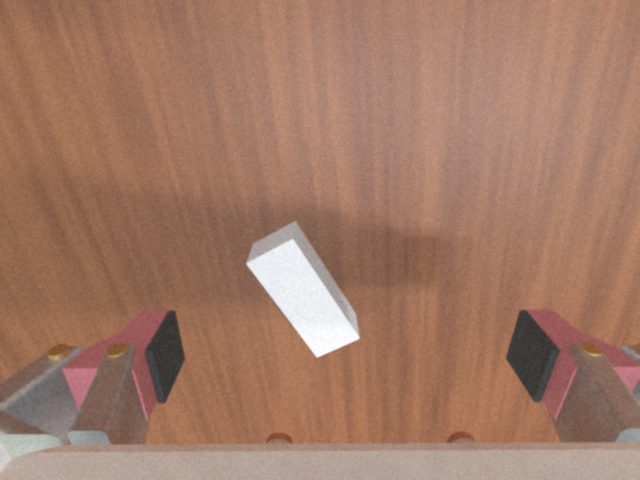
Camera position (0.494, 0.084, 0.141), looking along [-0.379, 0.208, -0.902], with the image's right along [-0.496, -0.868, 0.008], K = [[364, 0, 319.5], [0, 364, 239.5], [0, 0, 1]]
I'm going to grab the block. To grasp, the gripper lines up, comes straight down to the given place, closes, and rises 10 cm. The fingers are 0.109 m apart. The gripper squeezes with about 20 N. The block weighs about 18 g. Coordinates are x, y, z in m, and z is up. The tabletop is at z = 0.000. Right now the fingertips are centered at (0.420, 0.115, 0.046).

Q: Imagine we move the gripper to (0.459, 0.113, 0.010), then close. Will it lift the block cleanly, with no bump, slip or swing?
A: No.
